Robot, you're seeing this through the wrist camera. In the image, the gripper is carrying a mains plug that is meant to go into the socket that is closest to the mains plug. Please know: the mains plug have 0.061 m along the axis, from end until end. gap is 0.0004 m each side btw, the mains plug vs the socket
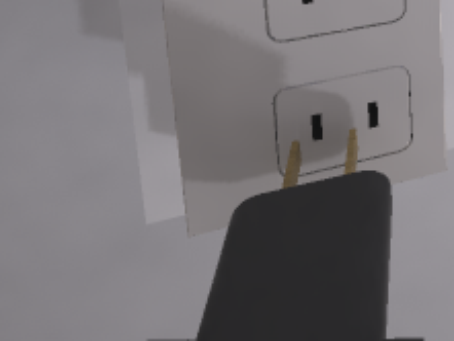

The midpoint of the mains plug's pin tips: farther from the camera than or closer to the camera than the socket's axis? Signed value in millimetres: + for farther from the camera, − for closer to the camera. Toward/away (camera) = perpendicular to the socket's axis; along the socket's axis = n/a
5.1
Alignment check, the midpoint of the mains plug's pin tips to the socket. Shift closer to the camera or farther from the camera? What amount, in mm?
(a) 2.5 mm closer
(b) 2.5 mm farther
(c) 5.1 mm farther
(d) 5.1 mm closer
d
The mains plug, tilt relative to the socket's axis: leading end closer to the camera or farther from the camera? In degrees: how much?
closer, 7°
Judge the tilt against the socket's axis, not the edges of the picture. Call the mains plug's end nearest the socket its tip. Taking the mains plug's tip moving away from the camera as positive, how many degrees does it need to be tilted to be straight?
7°
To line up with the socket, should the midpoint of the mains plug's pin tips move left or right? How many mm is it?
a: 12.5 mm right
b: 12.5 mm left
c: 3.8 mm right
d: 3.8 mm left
c
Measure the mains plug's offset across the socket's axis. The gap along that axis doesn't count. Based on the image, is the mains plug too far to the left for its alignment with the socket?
Yes
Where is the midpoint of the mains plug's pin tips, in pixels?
(325, 143)
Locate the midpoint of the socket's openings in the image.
(345, 121)
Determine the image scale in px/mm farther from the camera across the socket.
3.8
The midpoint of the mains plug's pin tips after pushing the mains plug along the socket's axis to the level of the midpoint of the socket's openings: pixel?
(326, 141)
